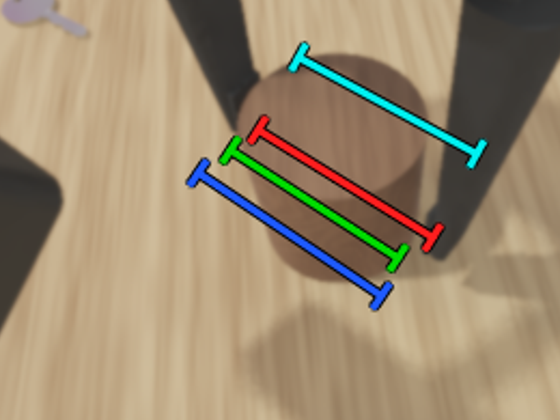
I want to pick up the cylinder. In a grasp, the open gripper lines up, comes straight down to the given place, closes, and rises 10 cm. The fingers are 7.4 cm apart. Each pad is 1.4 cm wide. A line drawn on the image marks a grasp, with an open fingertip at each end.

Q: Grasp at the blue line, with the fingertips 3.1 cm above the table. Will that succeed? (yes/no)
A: no
